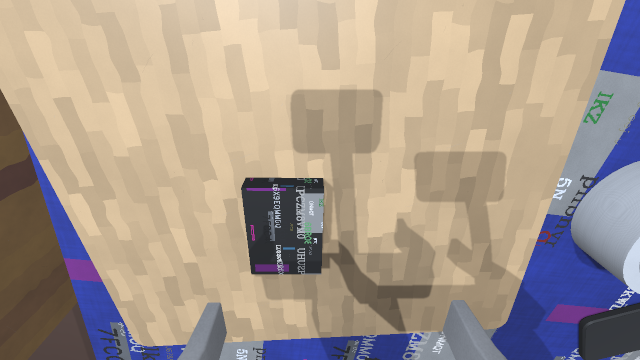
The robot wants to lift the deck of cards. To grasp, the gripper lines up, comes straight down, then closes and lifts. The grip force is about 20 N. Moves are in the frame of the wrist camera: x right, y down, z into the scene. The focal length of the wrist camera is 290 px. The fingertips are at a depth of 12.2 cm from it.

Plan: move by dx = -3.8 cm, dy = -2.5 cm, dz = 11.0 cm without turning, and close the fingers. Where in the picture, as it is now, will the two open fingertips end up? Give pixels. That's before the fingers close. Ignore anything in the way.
(222, 221) and (340, 221)

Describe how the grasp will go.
It's held firmly, and lifts cleanly.

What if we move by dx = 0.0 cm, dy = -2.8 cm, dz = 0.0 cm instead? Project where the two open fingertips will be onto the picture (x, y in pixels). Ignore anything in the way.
(224, 250) and (446, 249)

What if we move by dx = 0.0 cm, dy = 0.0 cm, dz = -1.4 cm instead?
(211, 336) and (463, 333)

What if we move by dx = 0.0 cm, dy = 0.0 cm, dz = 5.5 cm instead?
(254, 275) and (407, 274)

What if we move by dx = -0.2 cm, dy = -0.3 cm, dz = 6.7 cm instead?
(255, 264) and (399, 263)

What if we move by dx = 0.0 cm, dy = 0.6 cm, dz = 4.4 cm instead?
(249, 292) and (413, 291)

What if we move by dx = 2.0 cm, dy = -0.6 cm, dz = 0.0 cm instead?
(272, 305) and (494, 303)

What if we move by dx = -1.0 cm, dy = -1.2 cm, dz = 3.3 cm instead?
(226, 266) and (401, 265)
